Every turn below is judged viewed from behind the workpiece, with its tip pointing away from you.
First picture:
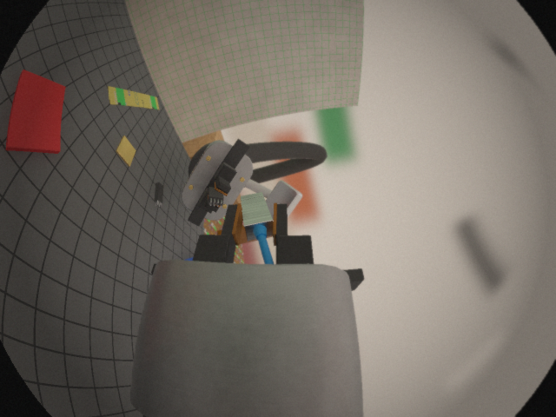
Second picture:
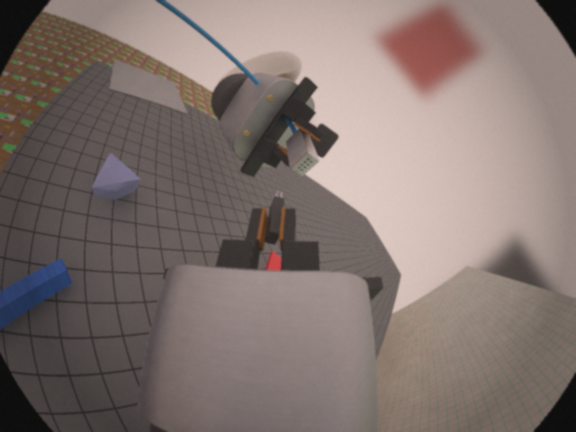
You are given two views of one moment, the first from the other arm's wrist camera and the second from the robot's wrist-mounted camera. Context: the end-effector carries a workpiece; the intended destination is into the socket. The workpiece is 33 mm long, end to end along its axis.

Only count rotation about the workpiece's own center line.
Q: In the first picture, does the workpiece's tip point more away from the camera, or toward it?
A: Toward

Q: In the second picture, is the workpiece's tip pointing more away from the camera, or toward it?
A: Away

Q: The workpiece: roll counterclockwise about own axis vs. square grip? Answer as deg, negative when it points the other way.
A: -23
